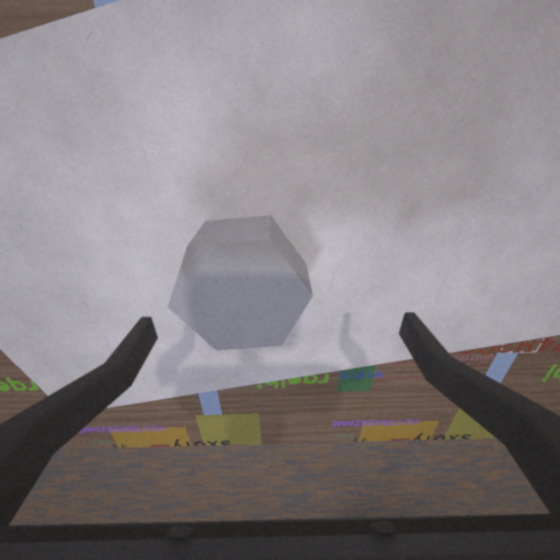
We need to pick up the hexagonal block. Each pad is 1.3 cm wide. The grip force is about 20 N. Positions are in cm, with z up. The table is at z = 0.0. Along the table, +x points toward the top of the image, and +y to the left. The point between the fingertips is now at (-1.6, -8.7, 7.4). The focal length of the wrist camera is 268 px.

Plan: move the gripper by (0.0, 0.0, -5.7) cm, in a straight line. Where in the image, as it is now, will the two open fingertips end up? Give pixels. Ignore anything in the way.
(191, 266) and (363, 264)

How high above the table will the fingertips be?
1.8 cm

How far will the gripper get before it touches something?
About 3.6 cm

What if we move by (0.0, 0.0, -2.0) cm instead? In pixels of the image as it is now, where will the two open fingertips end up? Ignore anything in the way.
(170, 301) and (384, 297)

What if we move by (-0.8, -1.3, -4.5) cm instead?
(209, 287) and (388, 284)

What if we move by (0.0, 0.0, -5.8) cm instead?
(191, 266) and (363, 263)
